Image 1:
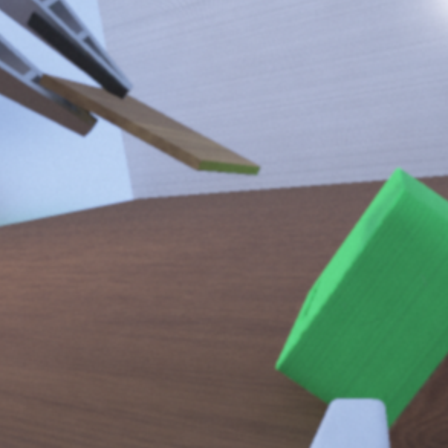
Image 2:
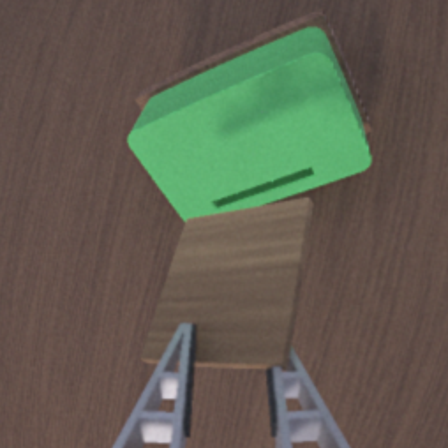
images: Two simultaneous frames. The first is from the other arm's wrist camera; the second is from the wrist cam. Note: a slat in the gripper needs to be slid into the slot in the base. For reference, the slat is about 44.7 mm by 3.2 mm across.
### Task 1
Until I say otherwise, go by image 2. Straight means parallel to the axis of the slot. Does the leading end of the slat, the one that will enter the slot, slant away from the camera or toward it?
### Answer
toward
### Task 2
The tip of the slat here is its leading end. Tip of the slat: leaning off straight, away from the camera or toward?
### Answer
Toward
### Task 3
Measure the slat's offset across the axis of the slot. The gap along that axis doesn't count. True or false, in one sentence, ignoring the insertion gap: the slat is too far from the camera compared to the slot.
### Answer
False, it is not too far from the camera.
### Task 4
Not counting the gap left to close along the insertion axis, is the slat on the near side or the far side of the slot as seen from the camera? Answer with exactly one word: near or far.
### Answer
near
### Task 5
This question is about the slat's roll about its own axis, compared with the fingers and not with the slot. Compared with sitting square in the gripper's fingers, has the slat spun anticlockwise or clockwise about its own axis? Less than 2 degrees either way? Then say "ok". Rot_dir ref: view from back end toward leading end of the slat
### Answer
Anticlockwise
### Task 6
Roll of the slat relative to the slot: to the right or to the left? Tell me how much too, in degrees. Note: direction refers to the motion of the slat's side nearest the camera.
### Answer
0 degrees
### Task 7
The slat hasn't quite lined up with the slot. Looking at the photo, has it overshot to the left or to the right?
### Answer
It has overshot to the left.
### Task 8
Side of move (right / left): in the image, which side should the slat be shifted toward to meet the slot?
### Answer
Right
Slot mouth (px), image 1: [310, 301]
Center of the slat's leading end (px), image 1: [232, 168]
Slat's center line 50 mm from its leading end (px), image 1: [91, 91]
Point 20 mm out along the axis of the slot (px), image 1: [255, 264]
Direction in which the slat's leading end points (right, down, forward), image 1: [0.86, 0.48, -0.18]
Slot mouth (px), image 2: [261, 189]
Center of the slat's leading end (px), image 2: [245, 211]
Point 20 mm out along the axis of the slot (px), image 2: [258, 221]
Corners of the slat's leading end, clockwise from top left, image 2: [186, 218], [309, 196], [313, 203], [192, 223]
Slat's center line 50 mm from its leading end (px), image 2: [207, 361]
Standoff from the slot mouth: 40.2 mm
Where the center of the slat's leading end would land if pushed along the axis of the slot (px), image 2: [254, 143]
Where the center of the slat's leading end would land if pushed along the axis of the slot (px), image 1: [348, 249]
